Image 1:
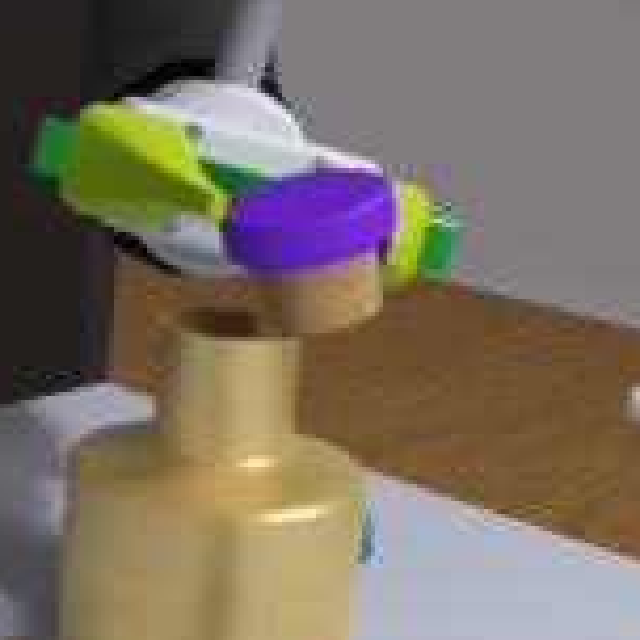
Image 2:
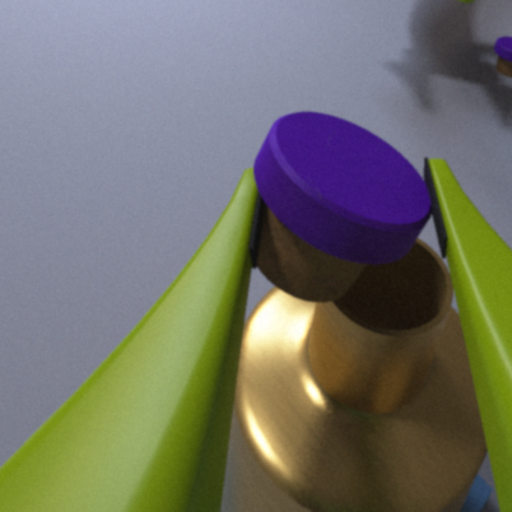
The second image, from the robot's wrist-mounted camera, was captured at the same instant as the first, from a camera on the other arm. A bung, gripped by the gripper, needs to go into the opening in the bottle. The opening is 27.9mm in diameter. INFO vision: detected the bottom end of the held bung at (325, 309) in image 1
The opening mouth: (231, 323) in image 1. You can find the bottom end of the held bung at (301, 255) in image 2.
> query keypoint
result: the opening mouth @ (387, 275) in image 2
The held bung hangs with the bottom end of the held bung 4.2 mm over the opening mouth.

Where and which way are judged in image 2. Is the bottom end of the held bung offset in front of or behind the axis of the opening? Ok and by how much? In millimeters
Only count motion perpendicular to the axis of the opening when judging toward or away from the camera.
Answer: in front, 3.9 mm
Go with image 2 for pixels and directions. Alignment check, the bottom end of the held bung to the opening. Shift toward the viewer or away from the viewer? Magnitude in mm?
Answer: away, 3.9 mm
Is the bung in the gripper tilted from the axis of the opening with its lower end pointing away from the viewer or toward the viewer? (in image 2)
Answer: toward
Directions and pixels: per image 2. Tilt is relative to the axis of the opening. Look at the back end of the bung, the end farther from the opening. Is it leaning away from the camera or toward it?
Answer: Away
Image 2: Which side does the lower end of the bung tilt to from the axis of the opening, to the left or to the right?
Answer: left
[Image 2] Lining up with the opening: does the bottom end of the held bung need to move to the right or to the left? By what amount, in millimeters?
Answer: right, 20.0 mm
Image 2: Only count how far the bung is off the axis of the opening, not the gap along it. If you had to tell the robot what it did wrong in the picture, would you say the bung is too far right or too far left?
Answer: I'd say it's too far left.
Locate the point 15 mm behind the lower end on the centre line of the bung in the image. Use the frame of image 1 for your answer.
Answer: (312, 245)
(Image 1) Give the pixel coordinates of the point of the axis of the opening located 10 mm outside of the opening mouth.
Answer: (235, 278)
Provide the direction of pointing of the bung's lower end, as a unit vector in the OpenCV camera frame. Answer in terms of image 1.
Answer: [0.16, 0.86, 0.49]
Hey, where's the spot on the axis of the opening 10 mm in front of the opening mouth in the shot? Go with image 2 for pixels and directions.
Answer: (396, 243)
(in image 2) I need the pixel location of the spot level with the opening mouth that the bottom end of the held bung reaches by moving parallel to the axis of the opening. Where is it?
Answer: (299, 268)
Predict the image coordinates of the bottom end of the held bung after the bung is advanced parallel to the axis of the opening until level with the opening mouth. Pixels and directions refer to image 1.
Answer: (323, 327)
